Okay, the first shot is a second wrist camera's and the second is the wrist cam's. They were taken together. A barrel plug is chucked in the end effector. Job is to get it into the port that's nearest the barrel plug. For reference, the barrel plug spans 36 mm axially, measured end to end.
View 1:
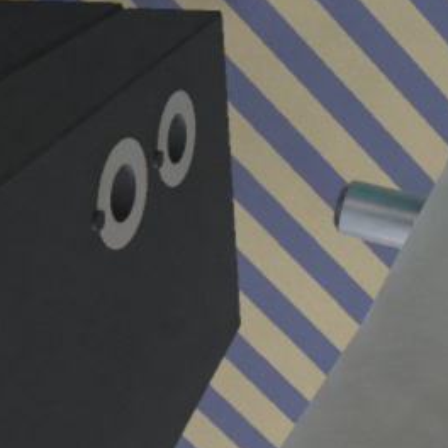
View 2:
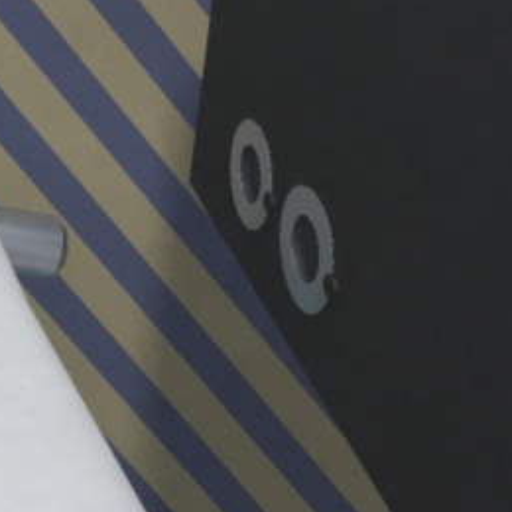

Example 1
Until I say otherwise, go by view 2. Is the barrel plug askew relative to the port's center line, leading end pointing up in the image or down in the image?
Down
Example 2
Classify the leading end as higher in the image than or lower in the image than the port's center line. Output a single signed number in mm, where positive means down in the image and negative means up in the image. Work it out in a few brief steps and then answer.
Leading end at (60, 248), port at (305, 248)
Gap along the axis ≈ 22.1 mm
Pushed straight in, it lands at (310, 255)
Its miss has a component of 6.7 px down in the image
Scale that way ≈ 11.75 px/mm
Offset = 6.7 / 11.75 = 0.6 mm
=> 0.6
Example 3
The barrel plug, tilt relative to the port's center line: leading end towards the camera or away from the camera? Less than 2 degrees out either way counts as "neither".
Away
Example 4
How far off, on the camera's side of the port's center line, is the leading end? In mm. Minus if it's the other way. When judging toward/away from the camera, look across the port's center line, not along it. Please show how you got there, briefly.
View 2: leading end at (60, 248), port at (305, 248)
View 1: leading end at (339, 205), port at (123, 192)
Let g be the gap along the axis, d the offset away from view 2's camera, and s the offset downward in view 2
s ≈ 0.6 mm
In view 2 it looks 20.1 mm out along the axis: 0.92 g + 0.39 d = 20.1
In view 1 it looks 0.5 mm across the axis (down is positive): -0.85 d - 0.53 s = 0.5
Solving: g = 22.3 mm, d = -1.0 mm
=> 1.0
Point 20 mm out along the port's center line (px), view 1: (320, 199)
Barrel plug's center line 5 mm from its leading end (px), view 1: (387, 216)
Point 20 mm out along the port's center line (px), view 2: (82, 241)
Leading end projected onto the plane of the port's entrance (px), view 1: (118, 197)
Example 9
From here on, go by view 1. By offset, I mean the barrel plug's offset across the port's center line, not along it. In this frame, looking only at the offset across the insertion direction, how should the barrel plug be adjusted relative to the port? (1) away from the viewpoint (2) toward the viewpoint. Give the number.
1
